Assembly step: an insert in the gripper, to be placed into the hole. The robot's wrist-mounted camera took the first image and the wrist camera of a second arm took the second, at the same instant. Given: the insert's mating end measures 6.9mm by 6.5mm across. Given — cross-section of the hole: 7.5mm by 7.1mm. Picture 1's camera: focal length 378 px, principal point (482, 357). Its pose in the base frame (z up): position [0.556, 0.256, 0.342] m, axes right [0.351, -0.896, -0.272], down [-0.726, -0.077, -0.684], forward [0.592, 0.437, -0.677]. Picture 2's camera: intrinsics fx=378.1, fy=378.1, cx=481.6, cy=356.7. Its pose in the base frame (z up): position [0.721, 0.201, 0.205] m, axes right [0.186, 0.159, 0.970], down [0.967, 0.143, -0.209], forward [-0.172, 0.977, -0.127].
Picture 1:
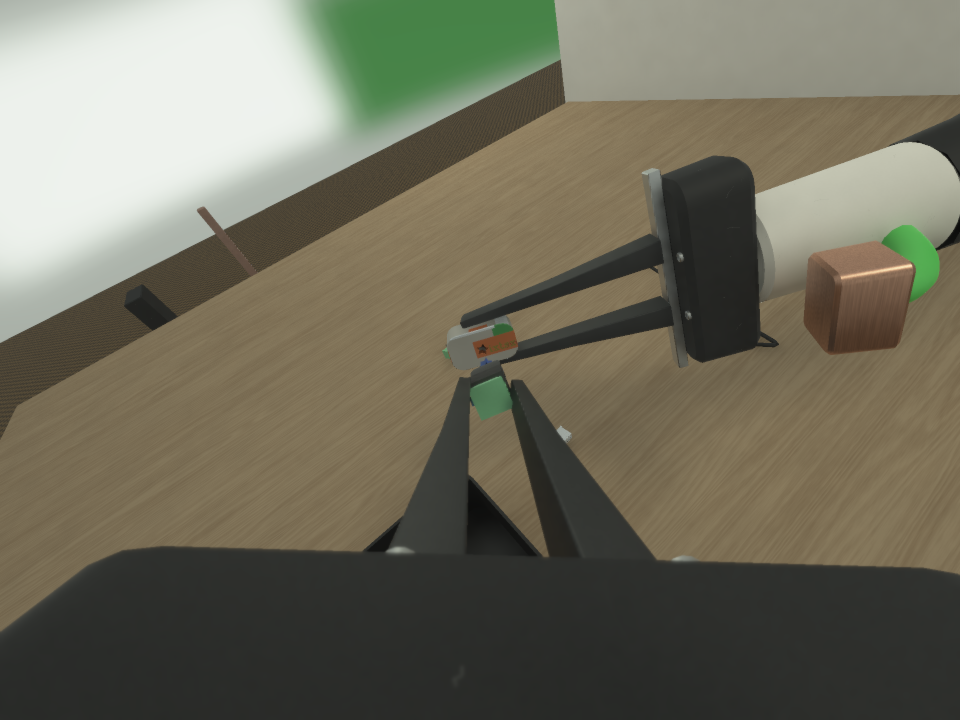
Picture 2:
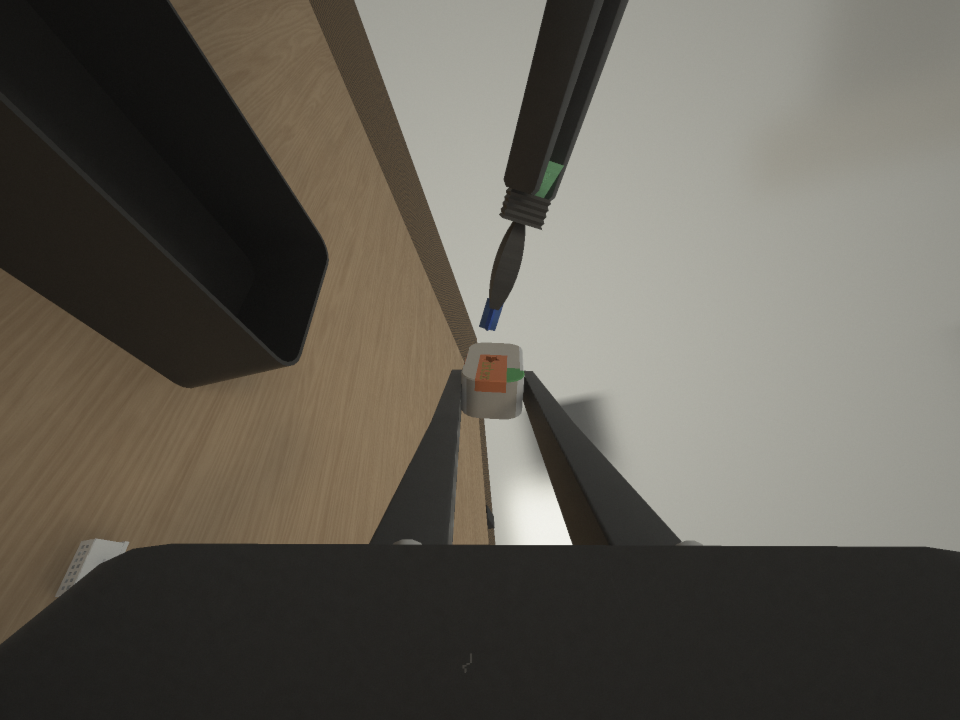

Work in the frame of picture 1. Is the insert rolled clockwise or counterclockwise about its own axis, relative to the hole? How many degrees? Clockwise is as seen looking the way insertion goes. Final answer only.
Counterclockwise, 7°
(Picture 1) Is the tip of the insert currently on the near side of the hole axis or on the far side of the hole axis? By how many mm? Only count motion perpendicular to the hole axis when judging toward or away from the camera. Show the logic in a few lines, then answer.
Picture 1: tip at (486, 363), hole at (482, 349)
Picture 2: tip at (486, 328), hole at (491, 358)
Let g be the gap along the axis, d the offset away from picture 1's camera, and s the offset to the right in picture 1
s ≈ 0.7 mm
In picture 1 it looks 7.9 mm out along the axis: 0.45 g + 0.89 d = 7.9
In picture 2 it looks 12.4 mm out along the axis: 0.93 g + 0.06 d - 0.37 s = 12.4
Solving: g = 13.5 mm, d = 2.1 mm
Final answer: Far side, 2.1 mm
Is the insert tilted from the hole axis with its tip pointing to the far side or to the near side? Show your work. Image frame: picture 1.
Tip at (486, 363)
50 mm back along its center line: (490, 389)
If it were straight, that would be at (495, 414)
The difference has a component of 23.5 px to the near side
At about 1.8 px/mm, that's 23.5 / 1.8 = 13.1 mm
Its rear end leans asin(13.1 / 50) = 15° that way, so its tip points to the far side
Final answer: Far side
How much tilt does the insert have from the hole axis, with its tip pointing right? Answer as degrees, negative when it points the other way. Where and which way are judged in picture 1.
1
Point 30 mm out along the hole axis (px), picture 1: (487, 374)
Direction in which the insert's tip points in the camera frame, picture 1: [-0.02, -0.22, 0.97]
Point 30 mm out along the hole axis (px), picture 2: (493, 287)
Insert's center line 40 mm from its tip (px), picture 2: (517, 227)
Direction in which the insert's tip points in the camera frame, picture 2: [-0.28, 0.88, 0.39]
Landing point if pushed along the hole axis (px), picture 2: (486, 359)
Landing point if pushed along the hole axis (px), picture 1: (484, 352)
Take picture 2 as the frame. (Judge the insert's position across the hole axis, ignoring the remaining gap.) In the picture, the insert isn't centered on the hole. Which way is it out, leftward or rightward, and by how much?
Leftward, 2.1 mm
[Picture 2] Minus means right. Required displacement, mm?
-2.1 mm
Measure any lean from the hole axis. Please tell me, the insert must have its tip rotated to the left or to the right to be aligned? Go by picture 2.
To the right.
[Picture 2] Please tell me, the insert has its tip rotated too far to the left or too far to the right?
Too far to the left.
